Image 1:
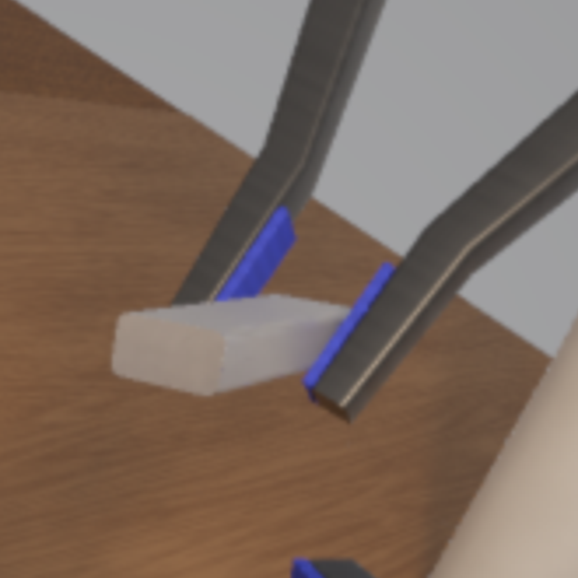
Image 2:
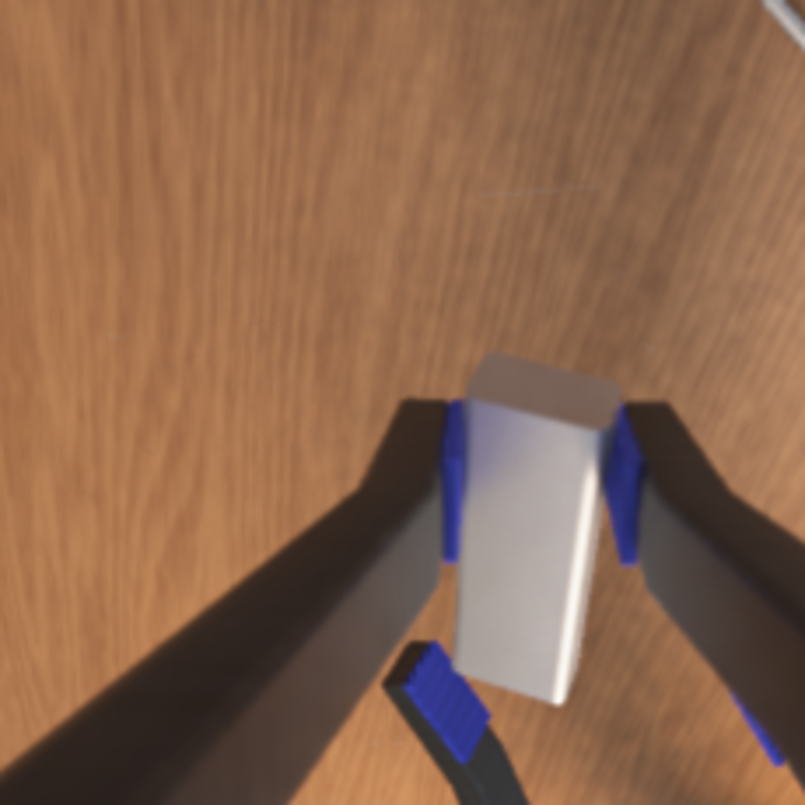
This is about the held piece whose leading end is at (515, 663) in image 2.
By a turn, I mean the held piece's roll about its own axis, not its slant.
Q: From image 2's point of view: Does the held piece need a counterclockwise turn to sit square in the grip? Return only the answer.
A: Yes

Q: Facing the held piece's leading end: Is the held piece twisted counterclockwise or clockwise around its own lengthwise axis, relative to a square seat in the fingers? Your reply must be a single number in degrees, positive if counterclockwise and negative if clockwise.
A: 18

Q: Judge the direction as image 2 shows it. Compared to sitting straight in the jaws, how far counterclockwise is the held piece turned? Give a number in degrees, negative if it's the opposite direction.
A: -18
